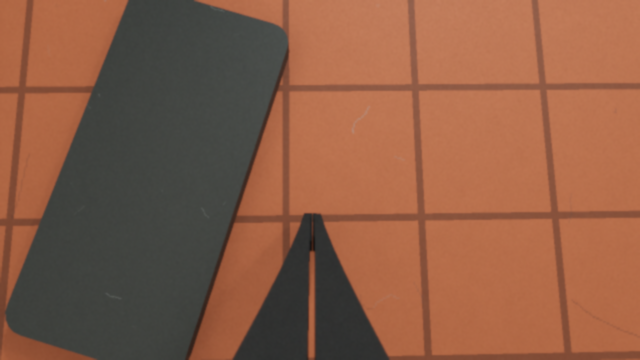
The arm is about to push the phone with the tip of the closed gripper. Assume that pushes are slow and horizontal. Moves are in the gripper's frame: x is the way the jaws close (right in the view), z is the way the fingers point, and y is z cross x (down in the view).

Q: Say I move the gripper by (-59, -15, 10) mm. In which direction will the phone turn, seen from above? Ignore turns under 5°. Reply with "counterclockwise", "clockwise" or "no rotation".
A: no rotation
